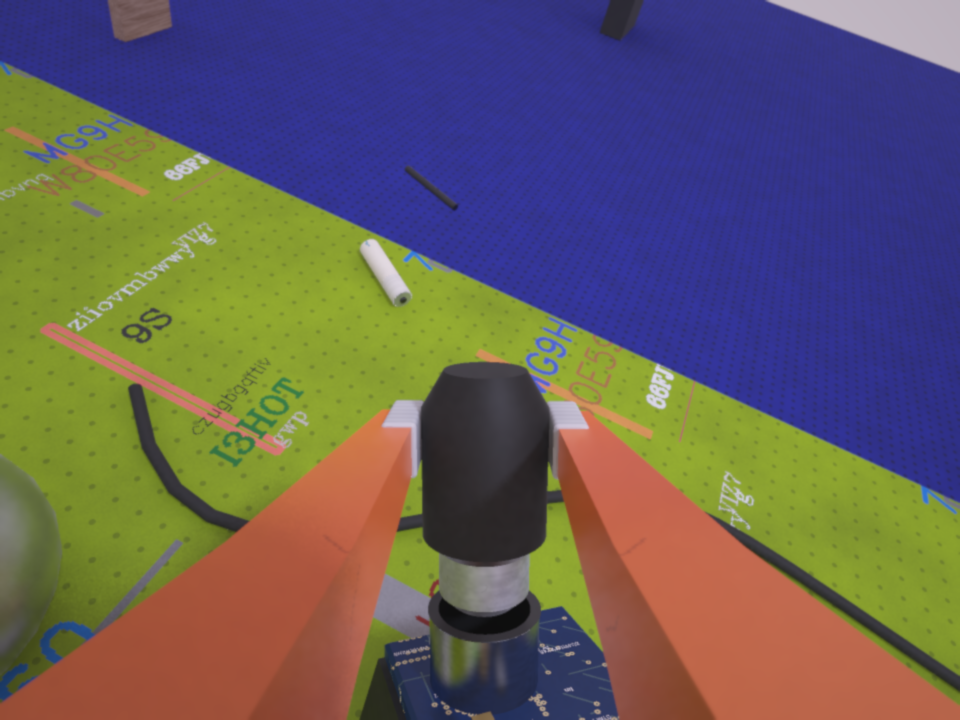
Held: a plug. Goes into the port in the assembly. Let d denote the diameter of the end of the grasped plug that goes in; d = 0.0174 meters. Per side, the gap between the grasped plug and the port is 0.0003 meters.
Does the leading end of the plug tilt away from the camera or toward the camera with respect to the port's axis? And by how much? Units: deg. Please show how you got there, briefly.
If it were straight, the plug would be seen about 59° from end-on
It's seen about 59° from end-on
Its back end leans 59 - 59 = 0°
So: 0 degrees
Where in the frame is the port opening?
(484, 607)
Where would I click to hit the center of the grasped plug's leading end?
(483, 598)
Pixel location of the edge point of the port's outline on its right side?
(530, 607)
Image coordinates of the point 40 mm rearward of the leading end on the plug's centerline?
(485, 398)
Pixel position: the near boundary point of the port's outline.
(484, 634)
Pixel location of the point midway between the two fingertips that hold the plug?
(485, 425)
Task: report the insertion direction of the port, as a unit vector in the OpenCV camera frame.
[-0.01, 0.98, 0.18]
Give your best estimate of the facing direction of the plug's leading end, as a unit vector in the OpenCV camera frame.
[-0.01, 0.98, 0.19]
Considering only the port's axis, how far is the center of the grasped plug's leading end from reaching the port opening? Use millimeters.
1.7 mm
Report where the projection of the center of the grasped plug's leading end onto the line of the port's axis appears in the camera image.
(484, 598)
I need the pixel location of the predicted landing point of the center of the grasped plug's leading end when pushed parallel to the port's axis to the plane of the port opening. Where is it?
(483, 606)
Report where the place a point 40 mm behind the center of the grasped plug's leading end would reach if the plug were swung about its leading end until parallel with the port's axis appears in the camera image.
(485, 398)
